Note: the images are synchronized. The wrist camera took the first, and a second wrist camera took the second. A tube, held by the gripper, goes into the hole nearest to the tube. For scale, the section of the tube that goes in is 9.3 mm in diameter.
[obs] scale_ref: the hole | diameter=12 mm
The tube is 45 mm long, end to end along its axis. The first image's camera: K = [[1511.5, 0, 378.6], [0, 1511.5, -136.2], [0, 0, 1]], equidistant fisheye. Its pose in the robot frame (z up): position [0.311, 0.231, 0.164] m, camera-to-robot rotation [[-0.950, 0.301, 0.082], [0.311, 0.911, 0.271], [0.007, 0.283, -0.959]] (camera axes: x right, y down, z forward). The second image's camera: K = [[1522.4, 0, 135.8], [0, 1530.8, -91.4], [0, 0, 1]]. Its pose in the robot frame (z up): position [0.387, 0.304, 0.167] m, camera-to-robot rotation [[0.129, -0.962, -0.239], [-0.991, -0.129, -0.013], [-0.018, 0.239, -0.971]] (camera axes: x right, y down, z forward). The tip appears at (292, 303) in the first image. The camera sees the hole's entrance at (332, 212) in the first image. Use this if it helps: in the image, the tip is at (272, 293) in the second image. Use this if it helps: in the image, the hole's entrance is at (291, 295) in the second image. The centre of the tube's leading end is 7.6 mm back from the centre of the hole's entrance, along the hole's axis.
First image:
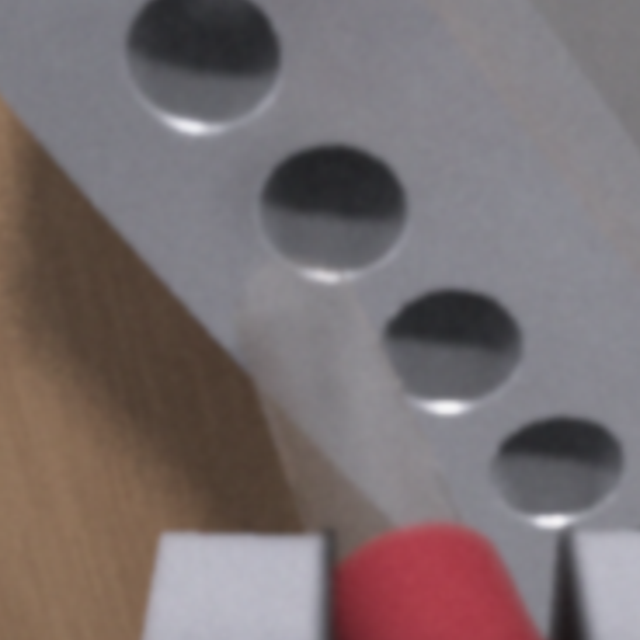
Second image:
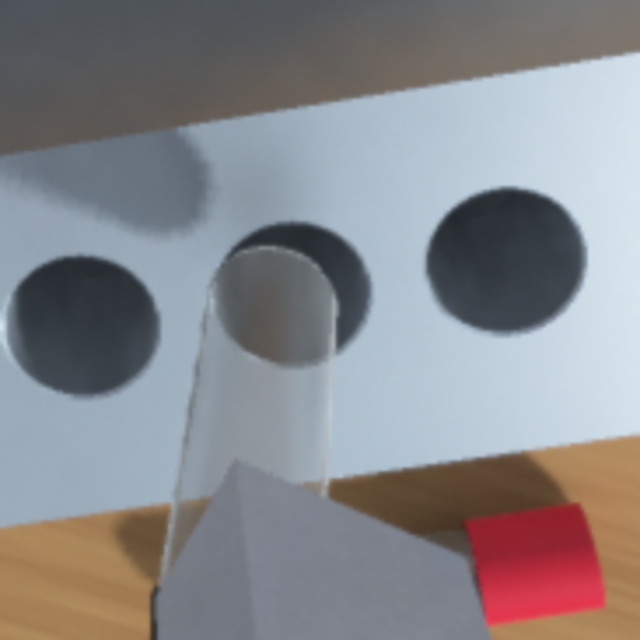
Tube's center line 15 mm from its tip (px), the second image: (255, 451)
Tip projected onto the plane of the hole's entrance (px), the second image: (265, 245)
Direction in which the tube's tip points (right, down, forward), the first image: [-0.27, -0.30, 0.92]
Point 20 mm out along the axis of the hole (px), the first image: (326, 356)
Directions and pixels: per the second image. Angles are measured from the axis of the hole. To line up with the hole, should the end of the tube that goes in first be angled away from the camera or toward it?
away
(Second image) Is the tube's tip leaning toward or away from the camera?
It's leaning toward the camera.
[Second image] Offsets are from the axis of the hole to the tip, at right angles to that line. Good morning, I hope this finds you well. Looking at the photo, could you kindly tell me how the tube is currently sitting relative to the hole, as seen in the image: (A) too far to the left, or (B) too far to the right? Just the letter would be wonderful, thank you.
A
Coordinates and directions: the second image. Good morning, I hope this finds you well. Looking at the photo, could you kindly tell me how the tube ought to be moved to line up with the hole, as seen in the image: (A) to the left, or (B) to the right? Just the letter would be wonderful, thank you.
B
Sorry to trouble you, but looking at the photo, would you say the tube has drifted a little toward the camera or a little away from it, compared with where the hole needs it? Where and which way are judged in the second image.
toward
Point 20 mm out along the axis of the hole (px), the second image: (316, 446)
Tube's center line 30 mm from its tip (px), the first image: (403, 570)
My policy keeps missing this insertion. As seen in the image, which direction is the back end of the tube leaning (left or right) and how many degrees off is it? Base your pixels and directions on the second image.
Left, 10 degrees
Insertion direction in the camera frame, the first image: [-0.01, -0.28, 0.96]
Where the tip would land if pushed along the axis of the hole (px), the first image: (296, 252)
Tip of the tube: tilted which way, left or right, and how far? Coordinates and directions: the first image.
15° to the left
